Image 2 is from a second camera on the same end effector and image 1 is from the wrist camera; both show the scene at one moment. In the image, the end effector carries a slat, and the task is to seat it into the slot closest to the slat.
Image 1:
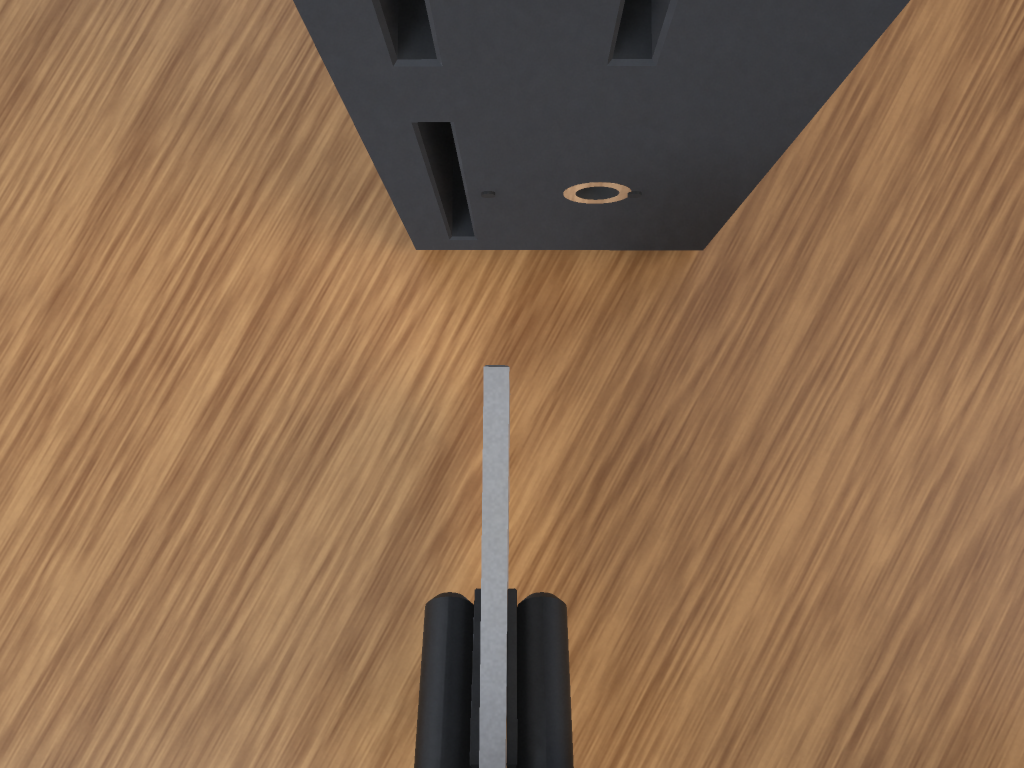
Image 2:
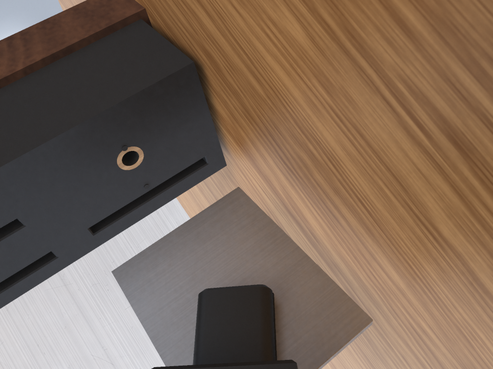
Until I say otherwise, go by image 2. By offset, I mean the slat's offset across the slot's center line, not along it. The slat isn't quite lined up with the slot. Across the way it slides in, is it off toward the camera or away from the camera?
toward
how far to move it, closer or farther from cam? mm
farther, 7 mm
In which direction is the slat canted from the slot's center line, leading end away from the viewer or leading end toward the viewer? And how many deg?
0°
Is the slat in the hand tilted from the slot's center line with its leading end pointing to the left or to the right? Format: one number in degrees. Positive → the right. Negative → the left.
-1
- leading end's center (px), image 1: (499,381)
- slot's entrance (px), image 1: (451,193)
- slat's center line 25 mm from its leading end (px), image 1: (497,567)
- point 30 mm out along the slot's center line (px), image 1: (448,409)
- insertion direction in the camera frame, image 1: [0.00, -1.00, 0.09]
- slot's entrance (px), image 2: (151,194)
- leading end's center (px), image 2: (179,228)
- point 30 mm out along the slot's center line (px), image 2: (189,247)
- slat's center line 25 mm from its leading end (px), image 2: (221,282)
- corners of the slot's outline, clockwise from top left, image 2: (89,228), (205,157), (207,163), (93,234)
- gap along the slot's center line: 26 mm
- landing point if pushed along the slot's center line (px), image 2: (145,182)
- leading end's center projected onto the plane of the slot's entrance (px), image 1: (500,193)
